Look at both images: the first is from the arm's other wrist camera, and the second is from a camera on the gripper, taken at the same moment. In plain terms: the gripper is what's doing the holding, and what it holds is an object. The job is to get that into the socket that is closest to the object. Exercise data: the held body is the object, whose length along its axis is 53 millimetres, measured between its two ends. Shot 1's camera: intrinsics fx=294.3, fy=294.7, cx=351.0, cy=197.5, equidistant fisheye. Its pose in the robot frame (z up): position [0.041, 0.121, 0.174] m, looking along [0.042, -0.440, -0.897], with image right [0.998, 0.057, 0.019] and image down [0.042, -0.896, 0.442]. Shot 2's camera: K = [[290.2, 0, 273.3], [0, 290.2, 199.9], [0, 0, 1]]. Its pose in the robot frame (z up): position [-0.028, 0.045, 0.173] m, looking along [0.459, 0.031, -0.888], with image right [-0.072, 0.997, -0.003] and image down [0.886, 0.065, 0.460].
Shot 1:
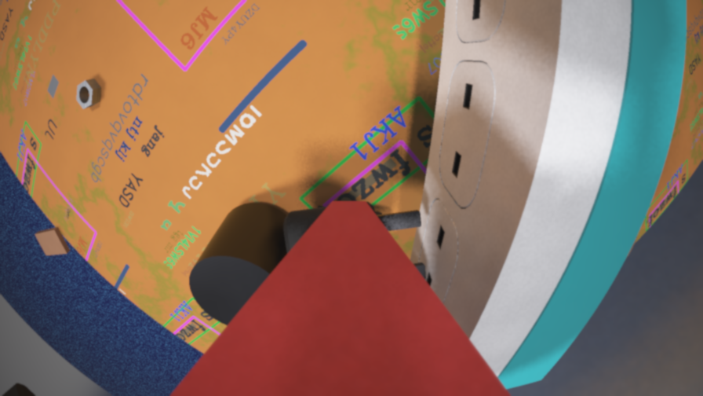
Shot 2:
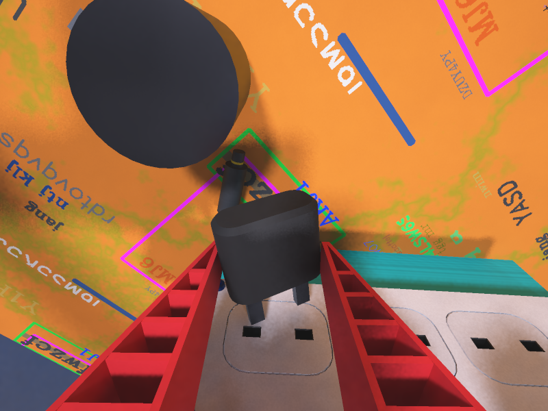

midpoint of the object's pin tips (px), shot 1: (422, 244)
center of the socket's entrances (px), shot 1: (434, 261)
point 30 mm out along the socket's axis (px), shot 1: (355, 260)
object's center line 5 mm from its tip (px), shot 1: (410, 246)
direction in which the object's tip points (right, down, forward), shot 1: [0.99, -0.13, -0.05]
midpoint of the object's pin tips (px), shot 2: (279, 310)
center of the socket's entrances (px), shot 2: (278, 332)
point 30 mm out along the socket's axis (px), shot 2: (284, 278)
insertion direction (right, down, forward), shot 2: [-0.07, 0.89, 0.46]
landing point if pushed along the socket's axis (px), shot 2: (279, 314)
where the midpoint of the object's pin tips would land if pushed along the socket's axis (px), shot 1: (428, 245)

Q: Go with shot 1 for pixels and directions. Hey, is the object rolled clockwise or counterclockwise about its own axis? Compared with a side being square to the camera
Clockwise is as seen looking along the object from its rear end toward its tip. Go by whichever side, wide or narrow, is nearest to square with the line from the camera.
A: clockwise

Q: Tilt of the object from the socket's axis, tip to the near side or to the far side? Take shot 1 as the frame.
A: near side

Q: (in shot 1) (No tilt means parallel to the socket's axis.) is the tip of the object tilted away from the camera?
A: no

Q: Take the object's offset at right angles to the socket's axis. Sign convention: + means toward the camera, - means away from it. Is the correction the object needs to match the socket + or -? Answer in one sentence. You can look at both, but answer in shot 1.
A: The correction is +.

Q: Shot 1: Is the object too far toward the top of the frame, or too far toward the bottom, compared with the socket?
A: Too far toward the top

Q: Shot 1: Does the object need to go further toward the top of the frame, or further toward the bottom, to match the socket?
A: Further toward the bottom

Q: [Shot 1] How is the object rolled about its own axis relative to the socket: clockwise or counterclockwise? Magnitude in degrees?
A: counterclockwise, 23°

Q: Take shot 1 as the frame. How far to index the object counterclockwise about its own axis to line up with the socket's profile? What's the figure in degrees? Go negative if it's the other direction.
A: -23

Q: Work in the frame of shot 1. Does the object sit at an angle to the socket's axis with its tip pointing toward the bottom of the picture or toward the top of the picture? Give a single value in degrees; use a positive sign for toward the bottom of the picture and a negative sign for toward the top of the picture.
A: -9

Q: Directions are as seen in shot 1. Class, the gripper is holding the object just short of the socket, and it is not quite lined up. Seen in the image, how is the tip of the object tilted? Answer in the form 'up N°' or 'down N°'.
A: up 9°

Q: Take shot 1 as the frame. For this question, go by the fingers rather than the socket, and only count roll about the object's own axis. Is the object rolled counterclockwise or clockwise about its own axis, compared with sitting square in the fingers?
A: counterclockwise

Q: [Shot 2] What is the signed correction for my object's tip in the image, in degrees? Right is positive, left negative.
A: -11°

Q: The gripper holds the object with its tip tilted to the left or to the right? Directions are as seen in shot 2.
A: The tip is tilted to the right.
